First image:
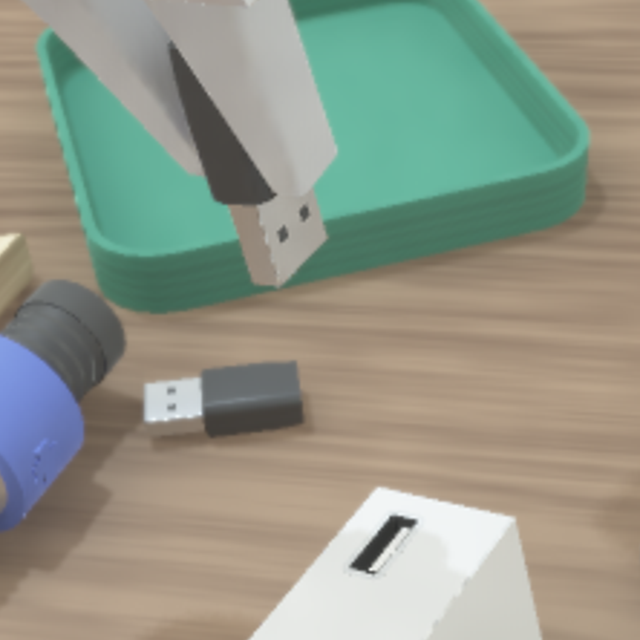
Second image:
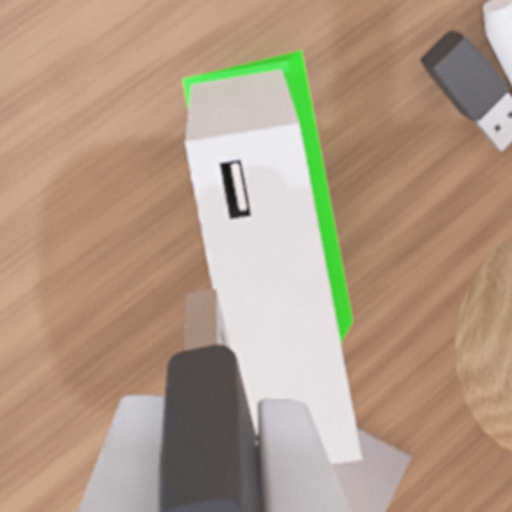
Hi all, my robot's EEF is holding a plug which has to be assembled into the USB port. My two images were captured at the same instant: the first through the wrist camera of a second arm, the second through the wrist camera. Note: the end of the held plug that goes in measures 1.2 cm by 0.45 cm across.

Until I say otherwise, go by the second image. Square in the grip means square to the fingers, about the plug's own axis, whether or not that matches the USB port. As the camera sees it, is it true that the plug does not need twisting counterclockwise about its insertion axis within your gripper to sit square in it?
Yes
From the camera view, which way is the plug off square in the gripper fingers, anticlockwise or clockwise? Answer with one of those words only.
anticlockwise
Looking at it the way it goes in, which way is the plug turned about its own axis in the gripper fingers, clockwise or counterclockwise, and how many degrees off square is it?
13° counterclockwise
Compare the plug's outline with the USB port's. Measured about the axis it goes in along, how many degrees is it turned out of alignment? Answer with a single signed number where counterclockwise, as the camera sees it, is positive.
+3 degrees
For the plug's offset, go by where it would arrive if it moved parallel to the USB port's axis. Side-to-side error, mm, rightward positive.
-4.8 mm
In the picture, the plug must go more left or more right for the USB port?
More right
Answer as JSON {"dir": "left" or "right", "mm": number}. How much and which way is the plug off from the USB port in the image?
{"dir": "left", "mm": 4.8}
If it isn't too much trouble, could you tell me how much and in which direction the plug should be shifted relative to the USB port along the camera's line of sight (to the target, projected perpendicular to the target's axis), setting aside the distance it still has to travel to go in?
2.5 mm away from the camera
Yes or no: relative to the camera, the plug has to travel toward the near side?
No
